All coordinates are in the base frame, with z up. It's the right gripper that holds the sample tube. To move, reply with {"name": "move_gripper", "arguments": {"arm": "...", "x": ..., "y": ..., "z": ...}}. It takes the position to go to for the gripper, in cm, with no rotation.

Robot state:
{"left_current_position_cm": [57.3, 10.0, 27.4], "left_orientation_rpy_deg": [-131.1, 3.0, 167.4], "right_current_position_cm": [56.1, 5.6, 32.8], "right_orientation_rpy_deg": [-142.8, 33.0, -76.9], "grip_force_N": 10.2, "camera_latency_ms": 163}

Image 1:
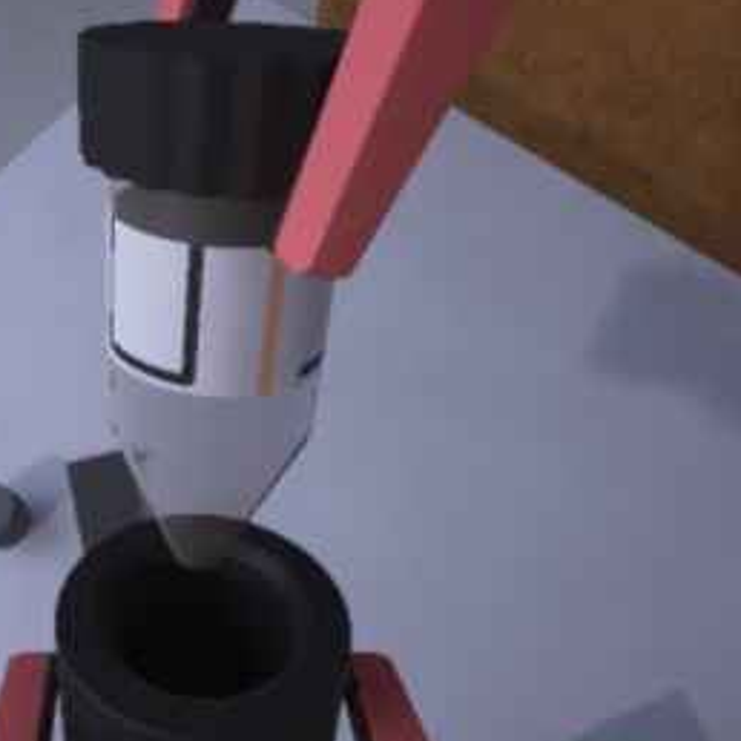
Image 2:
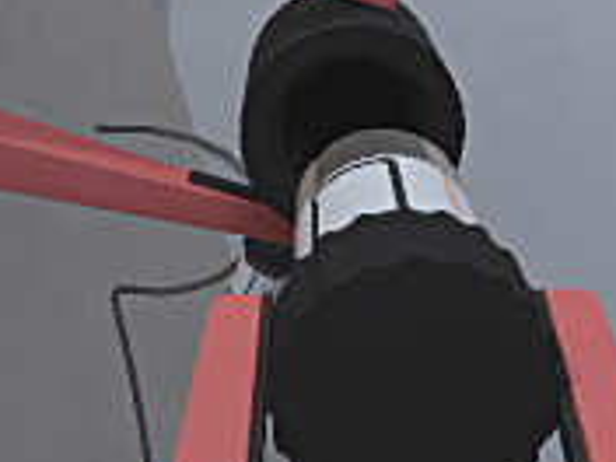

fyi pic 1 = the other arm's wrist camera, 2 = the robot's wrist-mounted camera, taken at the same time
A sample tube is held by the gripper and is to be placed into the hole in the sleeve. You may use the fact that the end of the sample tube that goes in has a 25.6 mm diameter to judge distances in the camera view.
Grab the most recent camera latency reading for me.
163 ms
